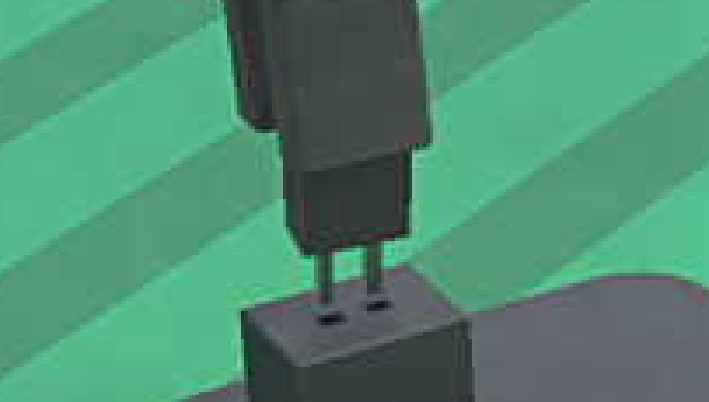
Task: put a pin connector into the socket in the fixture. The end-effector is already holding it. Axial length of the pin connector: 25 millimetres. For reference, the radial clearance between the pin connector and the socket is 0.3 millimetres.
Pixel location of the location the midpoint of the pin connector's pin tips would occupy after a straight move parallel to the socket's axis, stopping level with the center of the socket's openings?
[349, 307]
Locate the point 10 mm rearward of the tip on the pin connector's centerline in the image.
[347, 212]
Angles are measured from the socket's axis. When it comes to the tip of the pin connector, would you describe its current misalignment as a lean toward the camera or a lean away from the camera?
Away
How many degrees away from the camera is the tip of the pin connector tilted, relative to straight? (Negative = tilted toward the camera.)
7°
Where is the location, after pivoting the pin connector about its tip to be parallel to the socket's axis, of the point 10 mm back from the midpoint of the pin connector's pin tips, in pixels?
[341, 206]
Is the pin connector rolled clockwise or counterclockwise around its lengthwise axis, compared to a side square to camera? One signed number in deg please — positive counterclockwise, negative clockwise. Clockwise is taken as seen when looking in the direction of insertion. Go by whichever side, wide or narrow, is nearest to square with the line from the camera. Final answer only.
19
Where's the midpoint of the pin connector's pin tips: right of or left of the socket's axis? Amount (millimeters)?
0.4 mm left
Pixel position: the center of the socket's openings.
[353, 311]
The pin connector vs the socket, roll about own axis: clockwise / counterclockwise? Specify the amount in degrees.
7° clockwise
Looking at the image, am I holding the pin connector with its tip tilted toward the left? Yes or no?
Yes
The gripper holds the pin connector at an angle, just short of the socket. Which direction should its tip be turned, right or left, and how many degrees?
Right, 3 degrees
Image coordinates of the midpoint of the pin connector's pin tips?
[348, 295]
